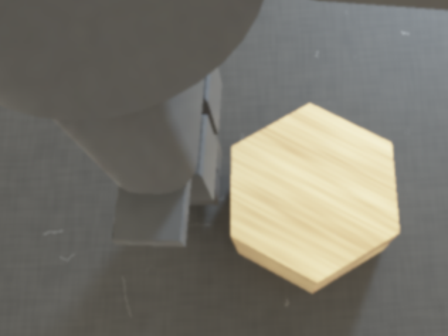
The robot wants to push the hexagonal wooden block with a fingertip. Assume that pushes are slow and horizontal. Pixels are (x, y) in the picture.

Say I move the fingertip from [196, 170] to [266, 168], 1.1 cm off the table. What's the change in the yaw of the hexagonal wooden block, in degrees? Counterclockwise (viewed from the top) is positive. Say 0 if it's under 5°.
-6
